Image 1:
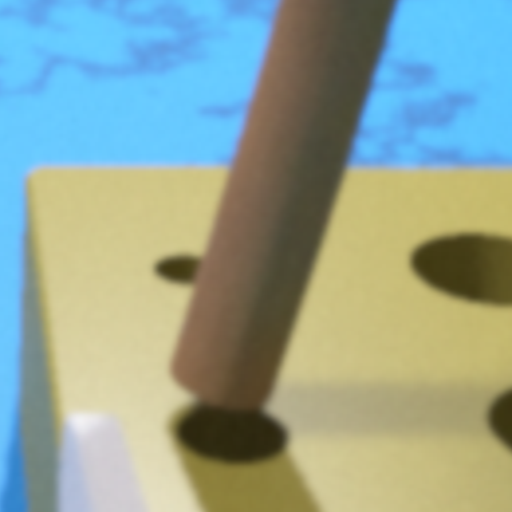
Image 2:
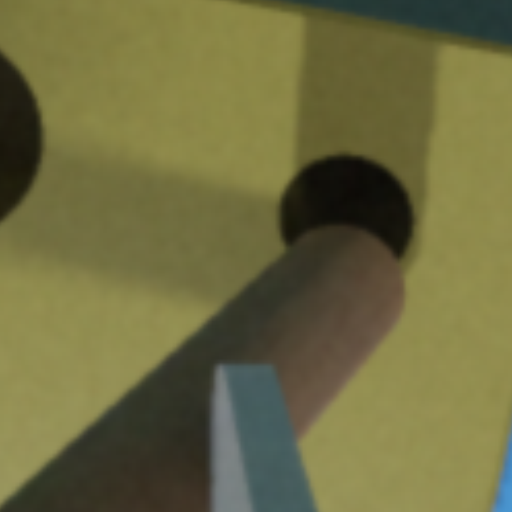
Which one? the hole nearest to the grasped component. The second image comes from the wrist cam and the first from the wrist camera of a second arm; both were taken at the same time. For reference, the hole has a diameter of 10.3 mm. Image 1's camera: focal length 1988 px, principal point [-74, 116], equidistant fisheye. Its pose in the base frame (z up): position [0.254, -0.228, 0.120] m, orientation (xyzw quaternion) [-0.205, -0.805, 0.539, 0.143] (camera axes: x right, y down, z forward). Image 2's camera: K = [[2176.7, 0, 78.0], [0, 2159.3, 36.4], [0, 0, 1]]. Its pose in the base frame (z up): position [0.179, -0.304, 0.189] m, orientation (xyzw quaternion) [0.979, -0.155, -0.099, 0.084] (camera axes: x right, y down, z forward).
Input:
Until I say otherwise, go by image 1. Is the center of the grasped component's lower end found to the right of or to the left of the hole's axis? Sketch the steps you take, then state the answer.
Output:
Leading end at [220, 381], hole at [233, 433]
Gap along the axis ≈ 2.8 mm
Pushed straight in, it lands at [218, 408]
Its miss has a component of 17.1 px to the left
Scale that way ≈ 11.13 px/mm
Offset = 17.1 / 11.13 = 1.5 mm
Final answer: left

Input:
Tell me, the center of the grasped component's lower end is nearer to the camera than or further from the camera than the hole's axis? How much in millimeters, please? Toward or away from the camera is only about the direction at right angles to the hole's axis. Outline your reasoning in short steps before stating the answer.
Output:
Image 1: leading end at [220, 381], hole at [233, 433]
Image 2: leading end at [341, 288], hole at [345, 219]
Let g be the gap along the axis, d the offset away from image 1's camera, and s the offset to the right in image 1
s ≈ -1.5 mm
In image 1 it looks 4.6 mm out along the axis: 0.86 g + 0.51 d = 4.6
In image 2 it looks 5.2 mm out along the axis: 0.28 g + 0.94 d - 0.2 s = 5.2
Solving: g = 2.7 mm, d = 4.4 mm
Final answer: 4.4 mm further

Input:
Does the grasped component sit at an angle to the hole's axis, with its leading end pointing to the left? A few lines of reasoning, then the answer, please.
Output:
Leading end at [220, 381]
30 mm back along its center line: [316, 75]
If it were straight, that would be at [245, 68]
The difference has a component of 71.0 px to the right
At about 11.85 px/mm, that's 71.0 / 11.85 = 6.0 mm
Its back end leans asin(6.0 / 30) = 12° that way, so its leading end points to the left
Final answer: yes

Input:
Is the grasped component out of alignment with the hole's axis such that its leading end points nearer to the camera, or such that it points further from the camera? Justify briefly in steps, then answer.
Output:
If it were straight, the grasped component would be seen about 61° from end-on
It's seen about 64° from end-on
Its back end leans 64 - 61 = 3° further from the camera, so its leading end points nearer to the camera
Final answer: nearer
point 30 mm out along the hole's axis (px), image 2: [321, 351]
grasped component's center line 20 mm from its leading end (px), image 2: [265, 367]
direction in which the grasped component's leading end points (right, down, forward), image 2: [0.37, -0.16, 0.92]
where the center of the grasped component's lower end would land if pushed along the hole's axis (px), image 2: [343, 276]
